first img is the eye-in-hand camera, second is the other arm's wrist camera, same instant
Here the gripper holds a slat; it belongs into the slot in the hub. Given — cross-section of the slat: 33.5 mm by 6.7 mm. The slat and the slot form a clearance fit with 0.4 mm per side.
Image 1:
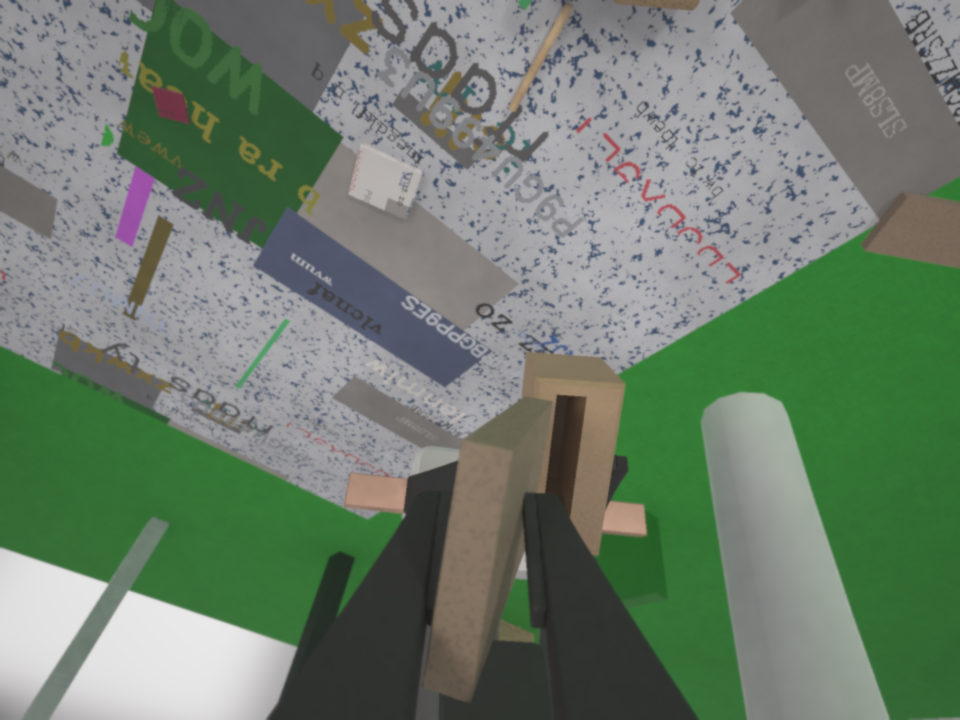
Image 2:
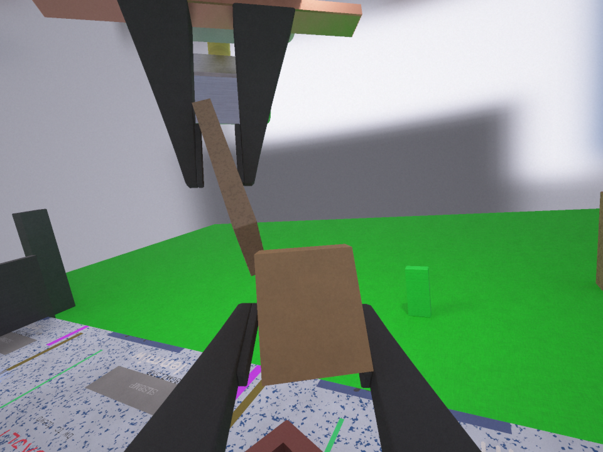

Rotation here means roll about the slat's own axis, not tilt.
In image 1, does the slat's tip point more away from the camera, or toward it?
away
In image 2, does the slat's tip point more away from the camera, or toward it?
toward
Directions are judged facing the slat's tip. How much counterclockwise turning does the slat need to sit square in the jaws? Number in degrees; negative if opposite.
-9
